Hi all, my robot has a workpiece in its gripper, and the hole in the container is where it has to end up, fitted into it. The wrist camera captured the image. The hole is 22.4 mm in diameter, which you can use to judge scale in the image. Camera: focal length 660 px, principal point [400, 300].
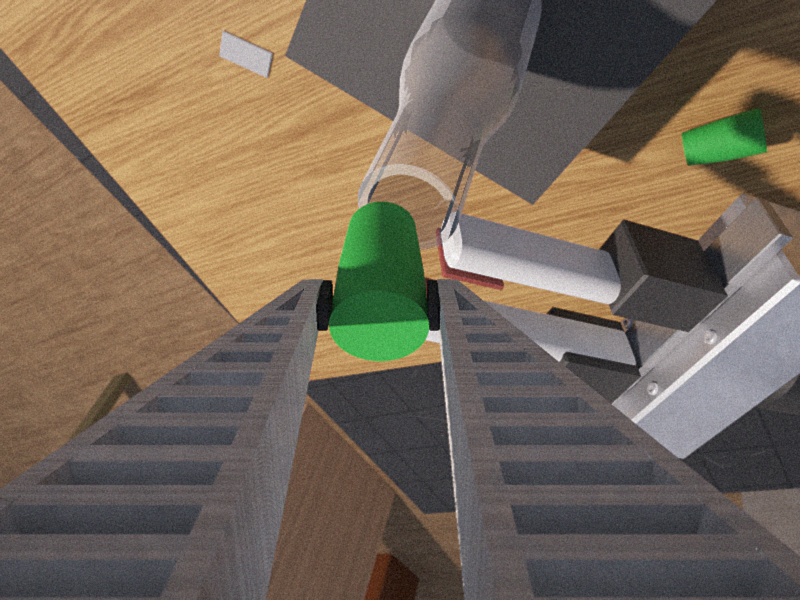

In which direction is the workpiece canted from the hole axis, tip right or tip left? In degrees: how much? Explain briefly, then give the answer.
Tip at [382, 229]
30 mm back along its center line: [379, 307]
If it were straight, that would be at [347, 308]
The difference has a component of 29.2 px right
At about 4.28 px/mm, that's 29.2 / 4.28 = 6.8 mm
Its back end leans asin(6.8 / 30) = 13° that way, so its tip points left
Answer: left, 13 degrees
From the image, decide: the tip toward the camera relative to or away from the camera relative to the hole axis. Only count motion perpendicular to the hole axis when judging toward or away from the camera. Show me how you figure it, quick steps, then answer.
Tip at [382, 229], hole at [407, 210]
Gap along the axis ≈ 5.9 mm
Pushed straight in, it lands at [388, 215]
Its miss has a component of 13.1 px away from the camera
Scale that way ≈ 2.84 px/mm
Offset = 13.1 / 2.84 = 4.6 mm
Answer: away
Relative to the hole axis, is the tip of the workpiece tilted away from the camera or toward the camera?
away
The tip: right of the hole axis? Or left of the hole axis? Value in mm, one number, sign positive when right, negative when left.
-4.2
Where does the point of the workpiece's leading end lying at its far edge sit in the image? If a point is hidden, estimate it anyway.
[372, 254]
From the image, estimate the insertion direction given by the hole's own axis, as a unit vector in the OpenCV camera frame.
[0.25, -0.69, 0.68]
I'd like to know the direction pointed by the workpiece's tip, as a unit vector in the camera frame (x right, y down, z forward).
[0.00, -0.68, 0.73]
